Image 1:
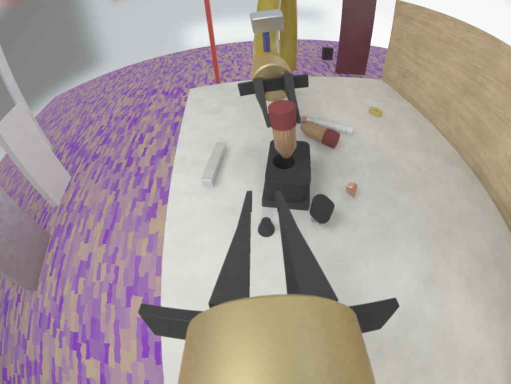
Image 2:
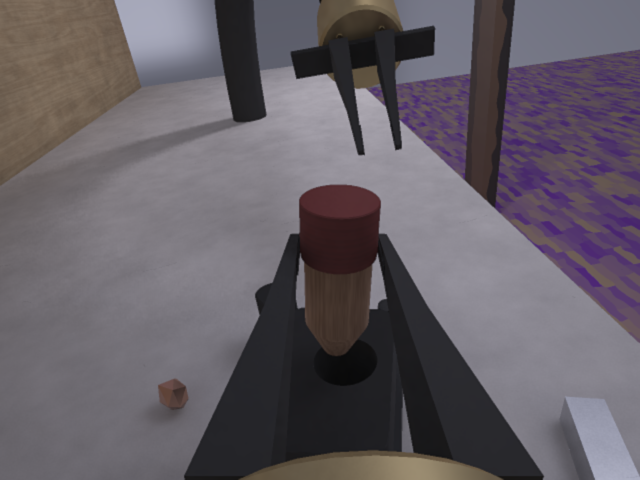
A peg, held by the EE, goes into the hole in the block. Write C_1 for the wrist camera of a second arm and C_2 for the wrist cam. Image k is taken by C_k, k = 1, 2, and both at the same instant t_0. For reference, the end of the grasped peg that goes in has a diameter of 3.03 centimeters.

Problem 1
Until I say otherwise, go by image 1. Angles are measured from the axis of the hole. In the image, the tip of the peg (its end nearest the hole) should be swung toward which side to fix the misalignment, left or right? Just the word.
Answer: left

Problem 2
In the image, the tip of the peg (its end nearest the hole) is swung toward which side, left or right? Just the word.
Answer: right
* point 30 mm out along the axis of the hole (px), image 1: (284, 145)
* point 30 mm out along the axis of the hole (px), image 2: (339, 315)
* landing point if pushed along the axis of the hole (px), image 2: (338, 362)
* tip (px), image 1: (286, 155)
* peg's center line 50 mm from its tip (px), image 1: (283, 126)
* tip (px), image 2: (336, 346)
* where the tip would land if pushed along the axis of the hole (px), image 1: (286, 160)

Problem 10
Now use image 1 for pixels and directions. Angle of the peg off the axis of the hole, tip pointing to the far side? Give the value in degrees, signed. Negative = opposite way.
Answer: 1

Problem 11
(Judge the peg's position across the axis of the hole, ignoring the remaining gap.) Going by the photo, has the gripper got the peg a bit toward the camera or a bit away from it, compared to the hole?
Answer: A bit away from the camera, 1.5 mm.

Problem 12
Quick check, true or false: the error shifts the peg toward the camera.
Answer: False
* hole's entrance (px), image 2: (345, 360)
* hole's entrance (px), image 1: (283, 161)
